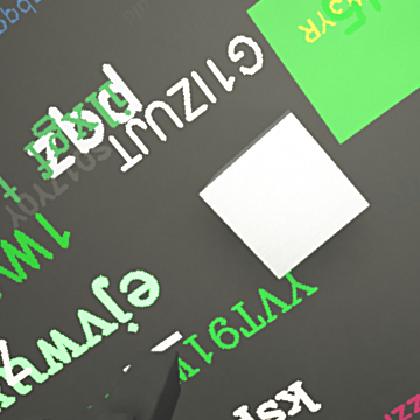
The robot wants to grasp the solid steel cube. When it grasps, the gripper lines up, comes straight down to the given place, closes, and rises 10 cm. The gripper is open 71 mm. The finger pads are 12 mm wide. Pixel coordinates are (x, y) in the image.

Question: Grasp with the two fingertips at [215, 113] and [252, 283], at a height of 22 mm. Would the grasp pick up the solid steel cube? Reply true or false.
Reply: false
